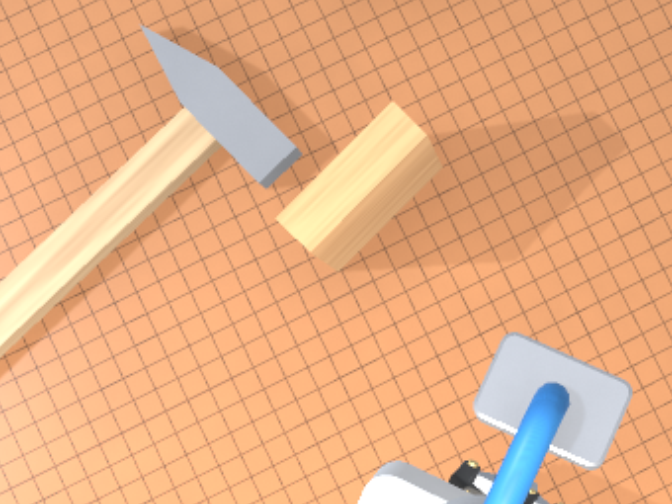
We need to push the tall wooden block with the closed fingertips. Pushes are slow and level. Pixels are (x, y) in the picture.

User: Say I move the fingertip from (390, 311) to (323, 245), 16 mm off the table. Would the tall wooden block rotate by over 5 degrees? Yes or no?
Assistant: Yes
